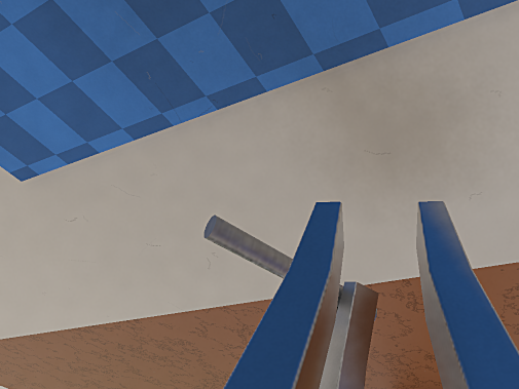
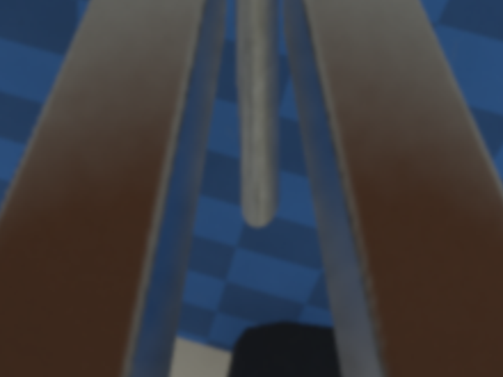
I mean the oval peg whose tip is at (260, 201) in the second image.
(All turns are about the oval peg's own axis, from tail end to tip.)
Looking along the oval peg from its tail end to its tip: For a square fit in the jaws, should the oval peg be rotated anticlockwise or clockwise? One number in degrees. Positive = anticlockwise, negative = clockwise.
+13
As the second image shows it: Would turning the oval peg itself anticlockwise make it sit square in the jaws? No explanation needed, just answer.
Yes
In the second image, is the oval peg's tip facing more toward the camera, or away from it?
Away
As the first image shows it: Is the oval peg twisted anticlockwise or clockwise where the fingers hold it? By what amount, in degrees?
13 deg anticlockwise
